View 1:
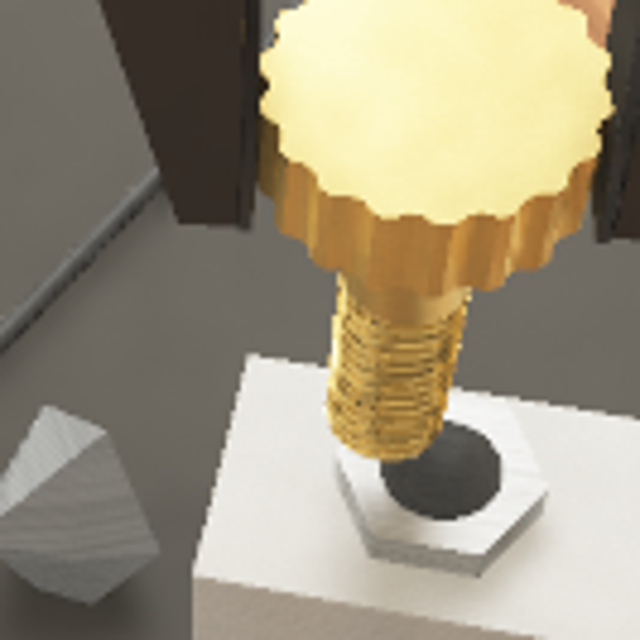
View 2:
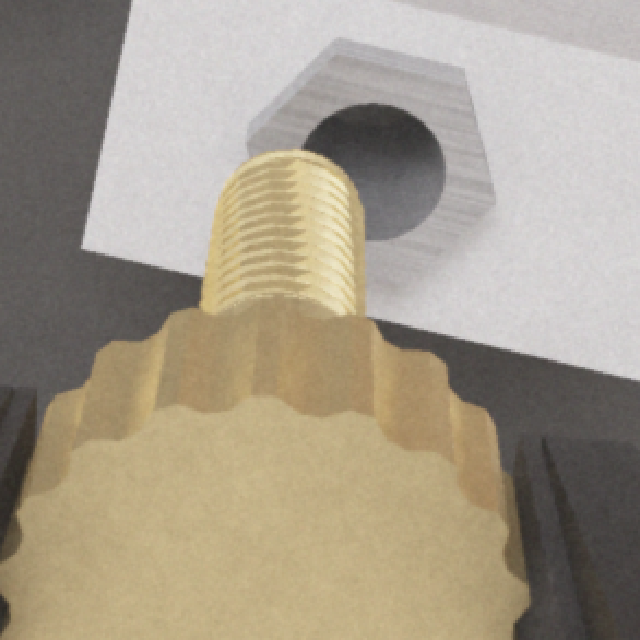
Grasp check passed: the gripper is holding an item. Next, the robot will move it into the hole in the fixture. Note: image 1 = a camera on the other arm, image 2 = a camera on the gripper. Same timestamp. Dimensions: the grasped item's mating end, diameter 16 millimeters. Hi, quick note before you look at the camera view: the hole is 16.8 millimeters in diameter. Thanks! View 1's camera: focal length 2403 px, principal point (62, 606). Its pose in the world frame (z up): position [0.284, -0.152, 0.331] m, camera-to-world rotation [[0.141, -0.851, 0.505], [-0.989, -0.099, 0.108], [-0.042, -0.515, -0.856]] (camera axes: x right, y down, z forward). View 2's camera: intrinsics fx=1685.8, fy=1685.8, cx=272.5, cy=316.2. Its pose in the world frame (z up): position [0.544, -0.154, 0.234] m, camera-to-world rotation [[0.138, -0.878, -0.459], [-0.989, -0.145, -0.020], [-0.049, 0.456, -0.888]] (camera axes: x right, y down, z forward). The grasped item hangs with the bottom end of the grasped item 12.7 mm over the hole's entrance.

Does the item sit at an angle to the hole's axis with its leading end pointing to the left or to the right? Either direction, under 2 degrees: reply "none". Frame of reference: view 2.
none

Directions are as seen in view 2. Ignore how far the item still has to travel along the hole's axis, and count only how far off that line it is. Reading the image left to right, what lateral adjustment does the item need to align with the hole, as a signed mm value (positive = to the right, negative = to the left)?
+8.7 mm

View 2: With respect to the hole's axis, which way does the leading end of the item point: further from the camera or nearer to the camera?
Nearer

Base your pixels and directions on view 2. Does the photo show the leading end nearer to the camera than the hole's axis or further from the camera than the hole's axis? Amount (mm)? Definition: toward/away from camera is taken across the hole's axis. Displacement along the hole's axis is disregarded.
0.2 mm nearer
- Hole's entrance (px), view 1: (441, 469)
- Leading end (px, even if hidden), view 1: (384, 414)
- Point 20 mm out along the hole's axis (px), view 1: (456, 382)
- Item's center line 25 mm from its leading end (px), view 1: (401, 303)
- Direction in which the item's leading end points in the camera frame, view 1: [0.03, 0.48, 0.88]
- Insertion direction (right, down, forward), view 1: [0.04, 0.51, 0.86]
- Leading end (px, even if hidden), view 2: (289, 214)
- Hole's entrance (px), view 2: (371, 173)
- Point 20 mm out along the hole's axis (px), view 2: (371, 248)
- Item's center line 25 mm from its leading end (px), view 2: (281, 334)
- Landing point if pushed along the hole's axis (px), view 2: (294, 168)
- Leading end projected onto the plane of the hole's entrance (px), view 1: (377, 468)

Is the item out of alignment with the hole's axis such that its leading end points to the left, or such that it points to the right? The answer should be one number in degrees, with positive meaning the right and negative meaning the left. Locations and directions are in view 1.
-1
